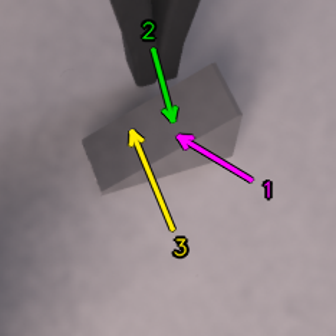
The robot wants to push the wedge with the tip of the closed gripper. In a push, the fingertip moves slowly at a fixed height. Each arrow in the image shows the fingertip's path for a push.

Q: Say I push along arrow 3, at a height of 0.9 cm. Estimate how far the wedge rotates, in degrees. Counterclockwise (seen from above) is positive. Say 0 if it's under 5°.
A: -49
